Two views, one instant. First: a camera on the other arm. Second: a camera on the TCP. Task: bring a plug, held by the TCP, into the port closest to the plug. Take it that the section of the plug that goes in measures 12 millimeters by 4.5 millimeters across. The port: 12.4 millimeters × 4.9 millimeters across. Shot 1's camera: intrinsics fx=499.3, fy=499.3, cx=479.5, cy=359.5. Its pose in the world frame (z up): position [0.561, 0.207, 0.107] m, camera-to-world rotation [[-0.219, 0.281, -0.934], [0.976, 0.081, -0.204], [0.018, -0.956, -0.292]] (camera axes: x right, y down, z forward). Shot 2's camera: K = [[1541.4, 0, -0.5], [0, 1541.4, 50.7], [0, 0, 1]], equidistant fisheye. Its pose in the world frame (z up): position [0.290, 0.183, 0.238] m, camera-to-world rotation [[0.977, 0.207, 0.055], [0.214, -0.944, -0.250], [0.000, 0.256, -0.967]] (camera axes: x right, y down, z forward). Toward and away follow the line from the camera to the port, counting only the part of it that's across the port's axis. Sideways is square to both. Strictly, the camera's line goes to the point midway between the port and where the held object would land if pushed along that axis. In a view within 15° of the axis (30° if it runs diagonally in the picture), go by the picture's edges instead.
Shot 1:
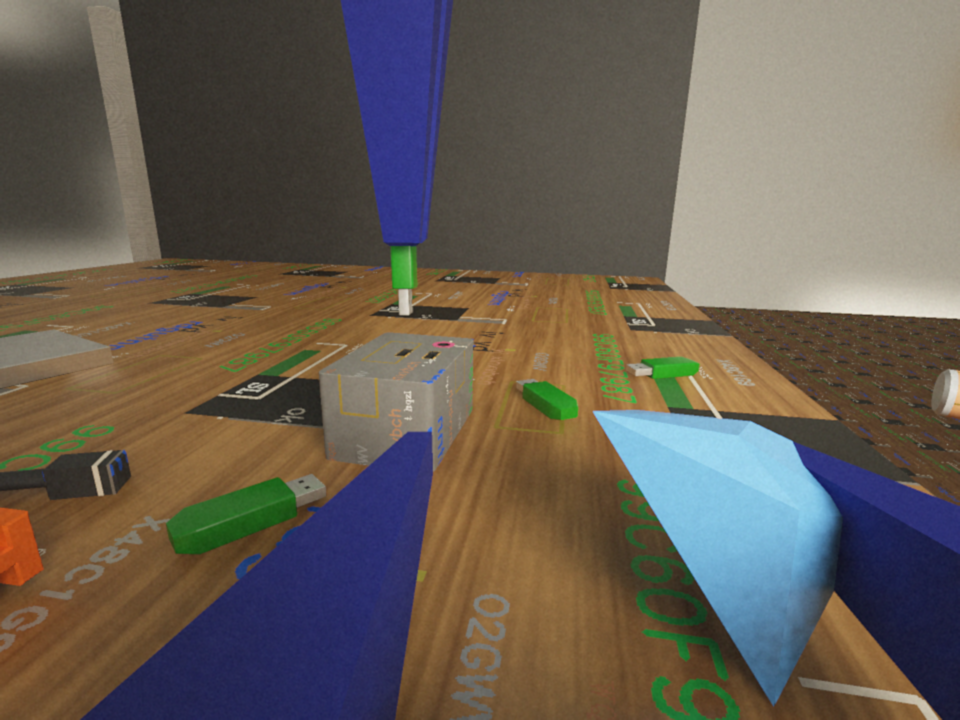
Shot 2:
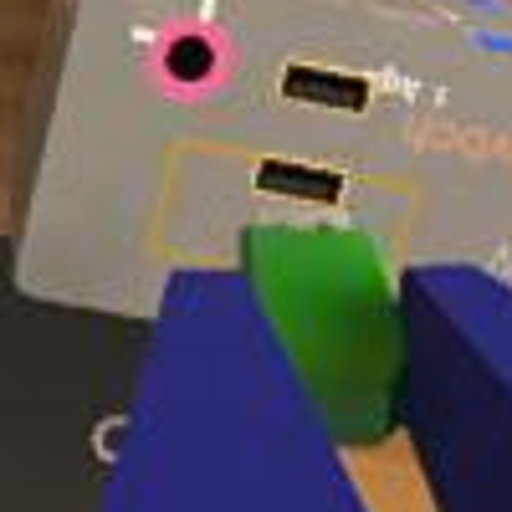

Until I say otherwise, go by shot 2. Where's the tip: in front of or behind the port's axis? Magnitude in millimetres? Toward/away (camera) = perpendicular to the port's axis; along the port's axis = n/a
in front, 2.4 mm
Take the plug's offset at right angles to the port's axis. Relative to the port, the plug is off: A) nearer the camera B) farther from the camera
A
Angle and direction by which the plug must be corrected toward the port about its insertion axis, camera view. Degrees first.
12° clockwise
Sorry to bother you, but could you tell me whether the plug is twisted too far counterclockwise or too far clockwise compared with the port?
Counterclockwise
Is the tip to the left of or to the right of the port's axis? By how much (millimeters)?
left, 2.8 mm
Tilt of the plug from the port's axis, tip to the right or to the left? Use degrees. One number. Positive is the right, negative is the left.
6
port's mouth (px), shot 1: (404, 352)
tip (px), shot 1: (406, 313)
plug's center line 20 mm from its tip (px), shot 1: (404, 271)
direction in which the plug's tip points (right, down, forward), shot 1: [0.01, 0.98, 0.19]
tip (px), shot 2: (297, 224)
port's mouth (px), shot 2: (299, 181)
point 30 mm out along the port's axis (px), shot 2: (344, 265)
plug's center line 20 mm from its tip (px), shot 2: (310, 291)
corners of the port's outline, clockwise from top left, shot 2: (261, 156), (346, 173), (336, 205), (252, 189)
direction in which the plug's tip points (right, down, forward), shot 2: [0.11, -0.28, 0.95]
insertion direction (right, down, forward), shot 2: [0.00, -0.26, 0.97]
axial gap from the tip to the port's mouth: 18.2 mm
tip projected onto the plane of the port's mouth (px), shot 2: (274, 176)
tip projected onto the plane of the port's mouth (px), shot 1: (407, 350)
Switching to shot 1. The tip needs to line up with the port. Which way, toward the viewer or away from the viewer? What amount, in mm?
toward, 3.5 mm
